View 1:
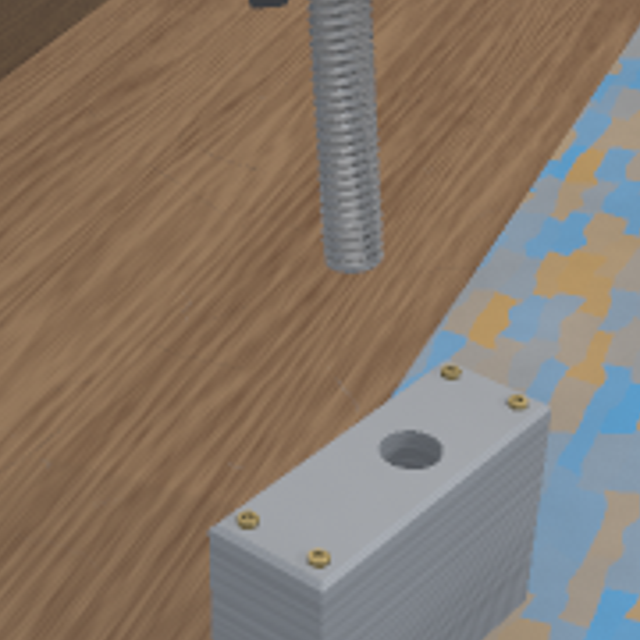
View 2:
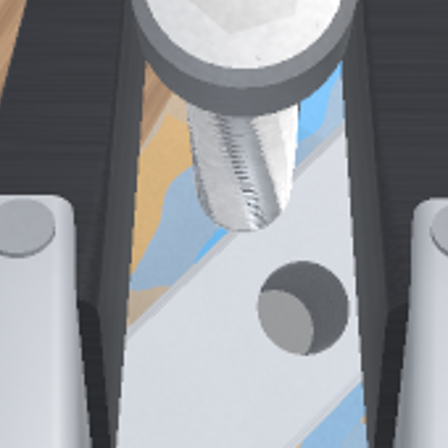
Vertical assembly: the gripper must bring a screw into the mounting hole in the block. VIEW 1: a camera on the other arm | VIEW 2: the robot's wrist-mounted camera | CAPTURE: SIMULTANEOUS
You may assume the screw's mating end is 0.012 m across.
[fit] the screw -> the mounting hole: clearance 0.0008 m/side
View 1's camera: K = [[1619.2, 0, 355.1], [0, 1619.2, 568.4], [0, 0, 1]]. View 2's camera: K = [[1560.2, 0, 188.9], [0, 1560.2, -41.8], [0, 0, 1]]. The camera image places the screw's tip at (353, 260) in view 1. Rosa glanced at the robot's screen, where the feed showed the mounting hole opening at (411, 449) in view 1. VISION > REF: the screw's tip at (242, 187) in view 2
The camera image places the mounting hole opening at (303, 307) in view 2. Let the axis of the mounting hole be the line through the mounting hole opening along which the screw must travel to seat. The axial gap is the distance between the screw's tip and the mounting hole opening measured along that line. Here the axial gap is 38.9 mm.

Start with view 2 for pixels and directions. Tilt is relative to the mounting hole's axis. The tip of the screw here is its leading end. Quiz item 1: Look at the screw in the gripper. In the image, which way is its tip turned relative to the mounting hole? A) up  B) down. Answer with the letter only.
B

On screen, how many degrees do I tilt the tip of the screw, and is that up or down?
4°, up

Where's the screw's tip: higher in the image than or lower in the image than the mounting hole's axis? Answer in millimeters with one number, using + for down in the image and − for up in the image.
-11.4

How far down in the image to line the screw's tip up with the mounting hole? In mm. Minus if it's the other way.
11.4
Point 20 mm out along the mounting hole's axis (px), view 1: (416, 369)
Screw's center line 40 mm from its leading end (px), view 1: (342, 61)
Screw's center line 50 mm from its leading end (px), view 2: (243, 65)
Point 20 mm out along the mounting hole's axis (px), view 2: (320, 295)
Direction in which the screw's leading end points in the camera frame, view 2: [0.03, 0.37, 0.93]
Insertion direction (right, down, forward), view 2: [-0.04, 0.30, 0.95]
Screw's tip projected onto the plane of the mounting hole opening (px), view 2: (223, 228)
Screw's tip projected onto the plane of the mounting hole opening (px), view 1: (348, 421)
